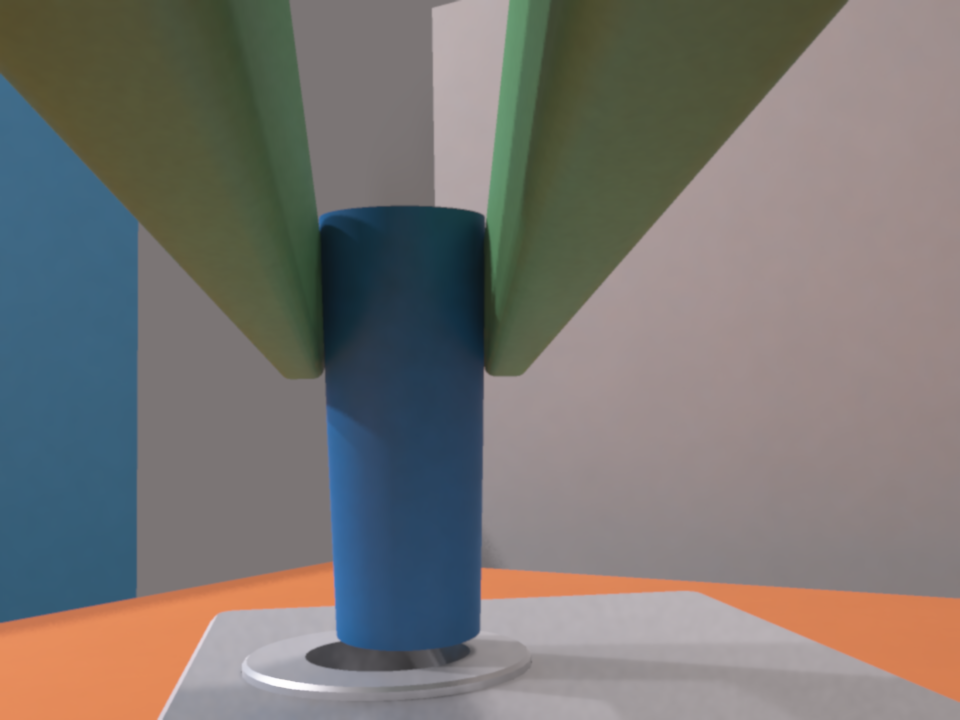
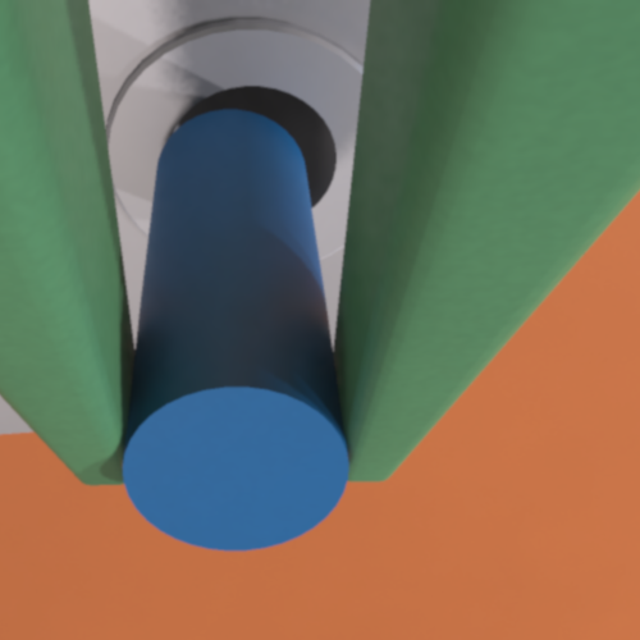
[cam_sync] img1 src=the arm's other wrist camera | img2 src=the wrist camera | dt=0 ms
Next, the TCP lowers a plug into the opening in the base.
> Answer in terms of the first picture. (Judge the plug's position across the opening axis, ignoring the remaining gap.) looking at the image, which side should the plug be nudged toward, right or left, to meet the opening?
left
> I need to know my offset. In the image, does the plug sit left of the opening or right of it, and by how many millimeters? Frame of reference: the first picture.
Right of it, 2.1 mm
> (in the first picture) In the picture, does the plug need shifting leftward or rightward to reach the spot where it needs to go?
It needs shifting leftward.
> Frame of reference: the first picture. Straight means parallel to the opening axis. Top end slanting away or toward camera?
toward
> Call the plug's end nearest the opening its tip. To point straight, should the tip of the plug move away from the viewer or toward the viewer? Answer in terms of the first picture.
toward
